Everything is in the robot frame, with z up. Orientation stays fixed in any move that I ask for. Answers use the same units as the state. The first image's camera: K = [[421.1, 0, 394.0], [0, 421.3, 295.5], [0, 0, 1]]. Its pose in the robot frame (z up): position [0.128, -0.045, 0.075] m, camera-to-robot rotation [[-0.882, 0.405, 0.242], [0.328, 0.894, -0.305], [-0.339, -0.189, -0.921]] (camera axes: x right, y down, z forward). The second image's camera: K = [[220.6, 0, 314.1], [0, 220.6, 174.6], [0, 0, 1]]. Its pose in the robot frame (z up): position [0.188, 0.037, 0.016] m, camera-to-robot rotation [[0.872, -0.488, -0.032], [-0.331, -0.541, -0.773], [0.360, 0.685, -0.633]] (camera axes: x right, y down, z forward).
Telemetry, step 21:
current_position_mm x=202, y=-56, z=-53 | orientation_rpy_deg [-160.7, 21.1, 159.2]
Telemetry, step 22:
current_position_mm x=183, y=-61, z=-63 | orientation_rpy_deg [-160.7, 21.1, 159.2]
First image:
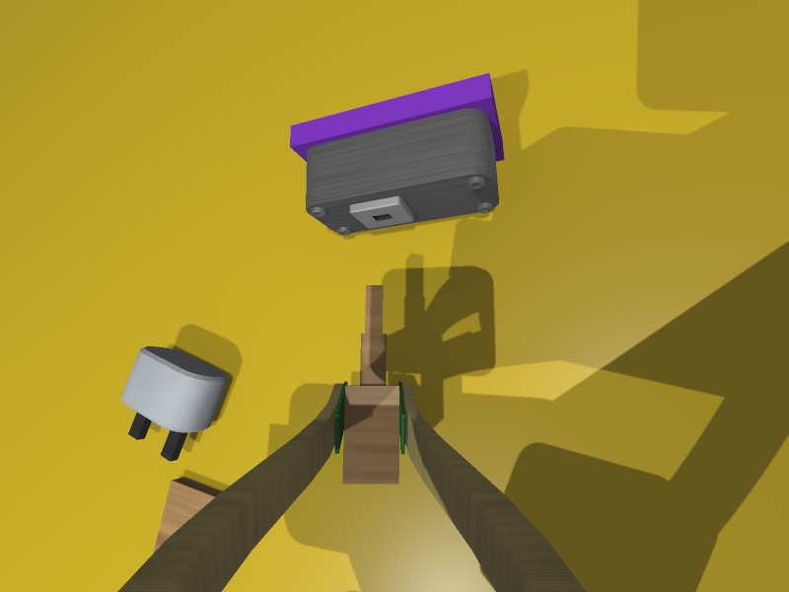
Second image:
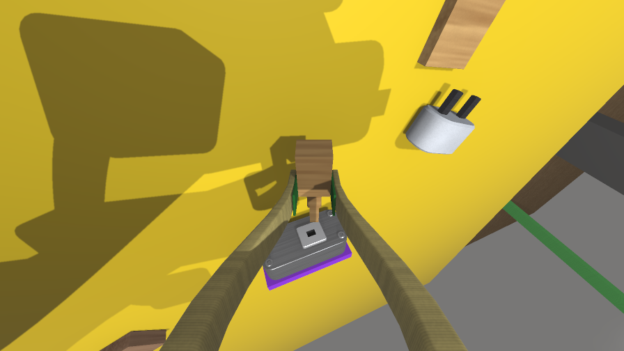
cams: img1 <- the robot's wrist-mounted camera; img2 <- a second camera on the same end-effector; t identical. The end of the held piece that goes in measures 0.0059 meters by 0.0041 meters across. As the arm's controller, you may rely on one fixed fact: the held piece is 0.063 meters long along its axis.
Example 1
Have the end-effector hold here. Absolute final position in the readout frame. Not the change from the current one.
x=183, y=-61, z=-63
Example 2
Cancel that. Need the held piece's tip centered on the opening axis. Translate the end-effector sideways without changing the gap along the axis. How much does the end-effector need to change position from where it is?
x=-2, y=1, z=-5
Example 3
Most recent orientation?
[-160.7, 21.1, 159.2]
